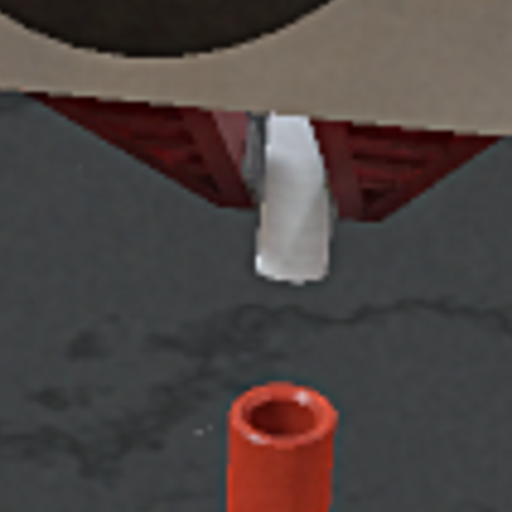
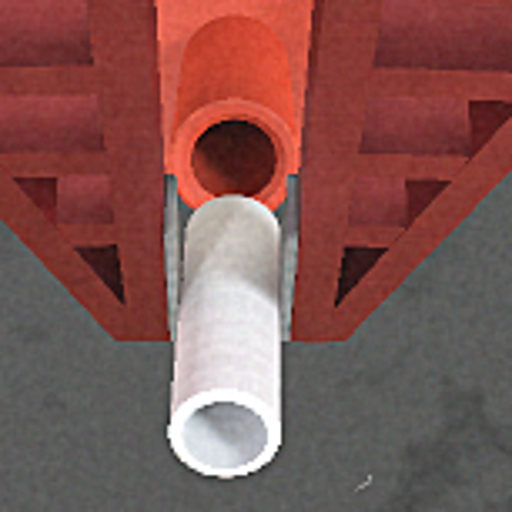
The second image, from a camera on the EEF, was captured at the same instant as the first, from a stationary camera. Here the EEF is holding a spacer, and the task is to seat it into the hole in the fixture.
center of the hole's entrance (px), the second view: [233, 162]
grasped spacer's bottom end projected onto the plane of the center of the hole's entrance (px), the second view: [233, 170]
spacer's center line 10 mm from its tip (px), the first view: [298, 188]
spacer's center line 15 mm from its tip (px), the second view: [228, 328]
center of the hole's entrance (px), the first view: [282, 412]
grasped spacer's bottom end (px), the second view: [232, 235]
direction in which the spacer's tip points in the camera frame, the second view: [-0.03, -0.72, 0.69]
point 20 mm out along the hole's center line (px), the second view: [233, 226]
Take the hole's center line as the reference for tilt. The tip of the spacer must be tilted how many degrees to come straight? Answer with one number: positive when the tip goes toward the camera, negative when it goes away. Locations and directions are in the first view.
-12°
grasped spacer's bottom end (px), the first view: [291, 268]
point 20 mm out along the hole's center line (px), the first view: [289, 274]
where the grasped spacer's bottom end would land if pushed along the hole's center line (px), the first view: [284, 409]
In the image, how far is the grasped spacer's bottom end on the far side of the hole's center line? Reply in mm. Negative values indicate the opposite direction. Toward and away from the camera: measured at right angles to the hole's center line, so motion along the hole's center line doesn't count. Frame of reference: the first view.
0.8
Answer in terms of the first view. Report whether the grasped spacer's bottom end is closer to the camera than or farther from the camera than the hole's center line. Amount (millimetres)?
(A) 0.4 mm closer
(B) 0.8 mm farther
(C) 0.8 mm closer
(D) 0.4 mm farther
B
